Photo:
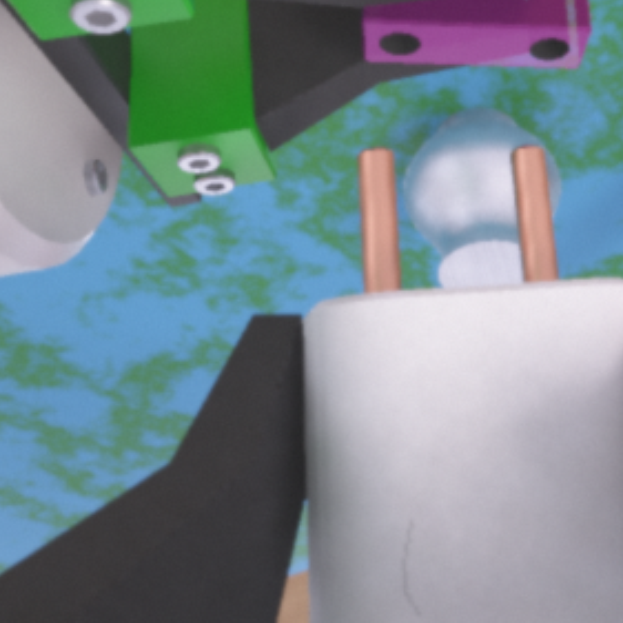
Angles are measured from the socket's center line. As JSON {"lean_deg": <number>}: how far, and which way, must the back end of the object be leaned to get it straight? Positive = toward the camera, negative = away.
{"lean_deg": 12}
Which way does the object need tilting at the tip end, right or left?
Right
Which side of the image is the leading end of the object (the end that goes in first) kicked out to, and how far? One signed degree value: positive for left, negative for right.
4°
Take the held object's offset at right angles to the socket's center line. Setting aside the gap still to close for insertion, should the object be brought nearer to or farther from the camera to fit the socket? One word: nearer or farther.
nearer
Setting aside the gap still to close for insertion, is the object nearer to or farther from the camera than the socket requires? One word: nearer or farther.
farther
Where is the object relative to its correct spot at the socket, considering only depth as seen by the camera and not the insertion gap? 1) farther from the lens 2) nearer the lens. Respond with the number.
1
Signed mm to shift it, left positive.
-2.9 mm
